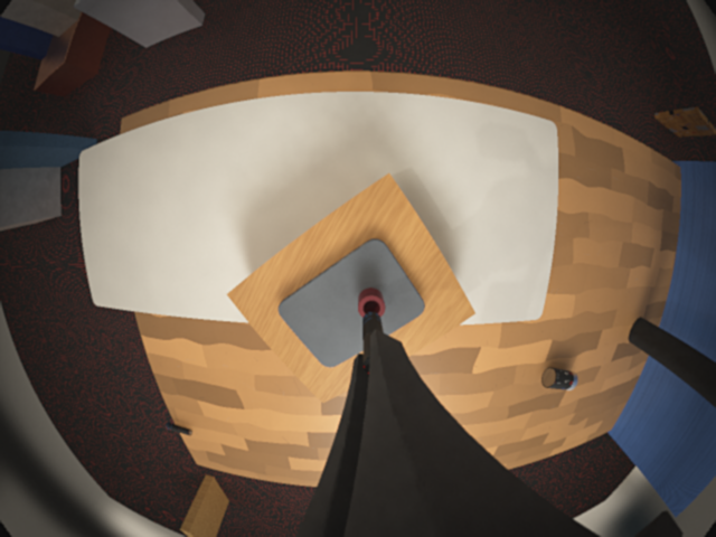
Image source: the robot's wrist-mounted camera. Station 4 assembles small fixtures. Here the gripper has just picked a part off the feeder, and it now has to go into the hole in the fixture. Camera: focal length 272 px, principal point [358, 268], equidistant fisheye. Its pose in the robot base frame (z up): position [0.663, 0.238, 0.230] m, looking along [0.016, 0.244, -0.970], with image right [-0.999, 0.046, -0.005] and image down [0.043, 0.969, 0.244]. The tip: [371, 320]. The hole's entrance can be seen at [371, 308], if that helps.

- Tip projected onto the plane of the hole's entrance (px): [370, 305]
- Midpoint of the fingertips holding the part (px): [377, 349]
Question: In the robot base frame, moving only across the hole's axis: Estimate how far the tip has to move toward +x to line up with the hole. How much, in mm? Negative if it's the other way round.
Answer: -0.8
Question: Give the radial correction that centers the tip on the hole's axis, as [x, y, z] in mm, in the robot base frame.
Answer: [-0.8, 1.8, 0.0]
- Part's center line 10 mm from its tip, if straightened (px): [372, 328]
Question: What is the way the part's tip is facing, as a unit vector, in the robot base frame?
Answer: [0.00, 0.00, -1.00]
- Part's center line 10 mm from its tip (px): [372, 328]
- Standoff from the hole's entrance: 21.4 mm
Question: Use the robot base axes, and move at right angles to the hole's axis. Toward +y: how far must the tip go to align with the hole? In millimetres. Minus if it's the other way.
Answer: +1.8
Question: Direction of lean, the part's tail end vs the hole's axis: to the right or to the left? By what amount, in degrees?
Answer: 0°
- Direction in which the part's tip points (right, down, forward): [0.00, -0.24, 0.97]
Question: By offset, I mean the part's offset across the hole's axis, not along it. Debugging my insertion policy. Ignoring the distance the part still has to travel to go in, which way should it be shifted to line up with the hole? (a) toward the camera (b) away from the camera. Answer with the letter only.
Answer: b
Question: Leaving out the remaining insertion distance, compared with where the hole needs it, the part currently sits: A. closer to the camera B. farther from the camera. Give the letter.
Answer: A
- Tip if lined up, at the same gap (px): [373, 323]
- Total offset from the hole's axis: 2.0 mm
